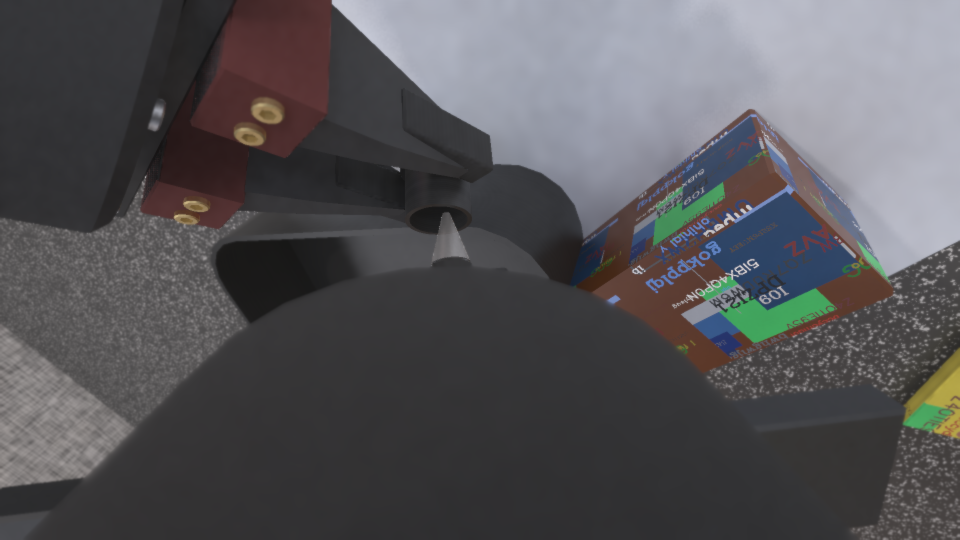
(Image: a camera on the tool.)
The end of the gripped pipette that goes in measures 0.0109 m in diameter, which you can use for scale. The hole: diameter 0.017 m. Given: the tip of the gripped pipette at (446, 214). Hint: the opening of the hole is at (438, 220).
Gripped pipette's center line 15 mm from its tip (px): (450, 263)
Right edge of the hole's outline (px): (467, 219)
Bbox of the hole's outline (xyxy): [409, 206, 467, 232]
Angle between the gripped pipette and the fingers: 51°
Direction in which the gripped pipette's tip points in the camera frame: [-0.11, -0.93, 0.34]
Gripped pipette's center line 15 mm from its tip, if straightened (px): (448, 263)
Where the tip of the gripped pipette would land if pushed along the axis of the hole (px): (446, 213)
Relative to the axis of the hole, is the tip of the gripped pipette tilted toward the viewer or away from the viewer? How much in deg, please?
Toward, 1°
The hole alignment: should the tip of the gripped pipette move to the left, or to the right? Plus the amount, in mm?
Left, 2.2 mm
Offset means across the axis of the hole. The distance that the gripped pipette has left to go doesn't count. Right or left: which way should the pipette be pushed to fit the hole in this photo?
It should be pushed to the left.
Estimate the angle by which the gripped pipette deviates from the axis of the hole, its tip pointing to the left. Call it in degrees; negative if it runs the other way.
3
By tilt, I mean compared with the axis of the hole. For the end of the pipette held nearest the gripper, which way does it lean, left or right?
right
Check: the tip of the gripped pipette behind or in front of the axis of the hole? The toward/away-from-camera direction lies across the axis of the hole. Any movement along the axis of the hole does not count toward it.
In front
